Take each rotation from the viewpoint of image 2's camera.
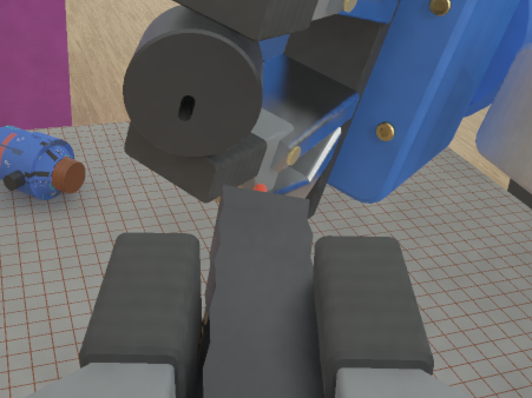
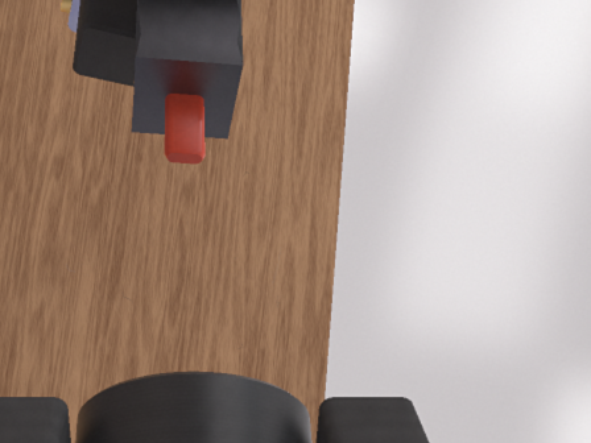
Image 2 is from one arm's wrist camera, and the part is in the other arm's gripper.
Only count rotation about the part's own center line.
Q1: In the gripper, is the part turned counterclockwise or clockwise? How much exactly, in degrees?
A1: 10° counterclockwise
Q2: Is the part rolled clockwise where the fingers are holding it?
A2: no
